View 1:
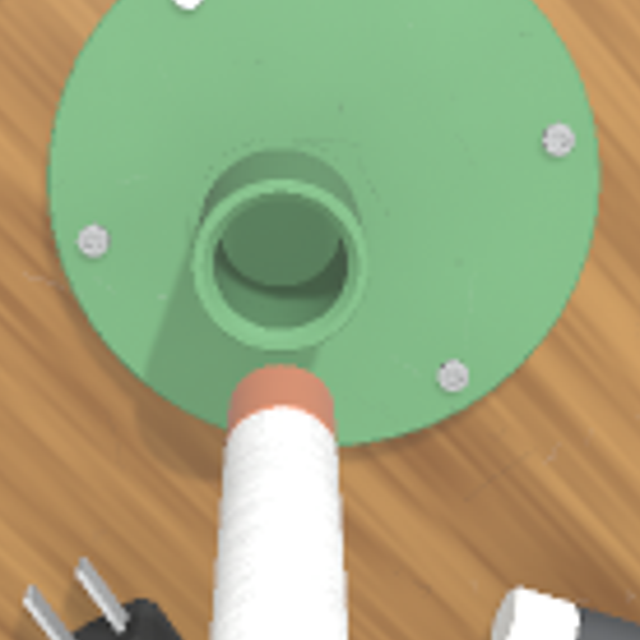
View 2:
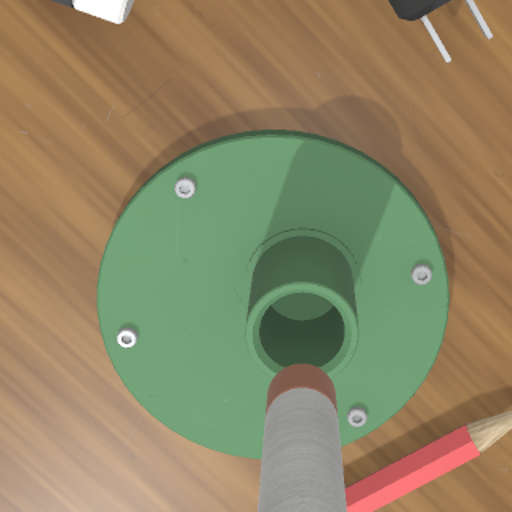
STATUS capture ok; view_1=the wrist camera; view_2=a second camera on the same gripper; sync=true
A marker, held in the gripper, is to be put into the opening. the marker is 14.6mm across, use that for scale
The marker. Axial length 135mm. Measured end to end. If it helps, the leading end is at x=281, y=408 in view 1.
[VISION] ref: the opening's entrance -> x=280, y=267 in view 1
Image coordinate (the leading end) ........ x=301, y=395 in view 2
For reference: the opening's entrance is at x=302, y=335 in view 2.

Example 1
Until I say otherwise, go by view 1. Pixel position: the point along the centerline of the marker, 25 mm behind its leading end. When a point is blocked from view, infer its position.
x=280, y=504

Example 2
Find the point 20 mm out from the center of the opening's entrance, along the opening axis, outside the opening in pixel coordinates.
x=281, y=300

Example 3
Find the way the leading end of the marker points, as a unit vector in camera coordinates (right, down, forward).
[0.01, -0.41, 0.91]

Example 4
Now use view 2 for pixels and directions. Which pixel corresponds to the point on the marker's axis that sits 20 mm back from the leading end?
x=301, y=438

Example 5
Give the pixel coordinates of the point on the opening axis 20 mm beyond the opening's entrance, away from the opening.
x=301, y=376

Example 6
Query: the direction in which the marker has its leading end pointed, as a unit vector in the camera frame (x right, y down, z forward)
[-0.04, -0.08, 1.00]

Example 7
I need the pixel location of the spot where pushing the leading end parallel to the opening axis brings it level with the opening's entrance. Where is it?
x=302, y=302

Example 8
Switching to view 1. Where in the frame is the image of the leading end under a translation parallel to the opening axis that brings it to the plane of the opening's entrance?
x=280, y=320

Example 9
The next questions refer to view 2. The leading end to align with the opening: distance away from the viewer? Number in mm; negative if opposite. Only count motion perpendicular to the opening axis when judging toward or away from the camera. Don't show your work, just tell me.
9.1

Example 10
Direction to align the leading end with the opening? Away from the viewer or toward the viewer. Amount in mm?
9.1 mm away

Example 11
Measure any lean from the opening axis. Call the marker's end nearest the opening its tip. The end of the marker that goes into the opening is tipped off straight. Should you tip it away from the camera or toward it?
toward

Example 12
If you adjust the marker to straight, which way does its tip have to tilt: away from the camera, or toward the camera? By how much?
Toward the camera, 8 degrees

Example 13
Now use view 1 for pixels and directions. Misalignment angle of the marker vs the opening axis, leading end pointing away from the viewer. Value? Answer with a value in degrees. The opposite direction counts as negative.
-8
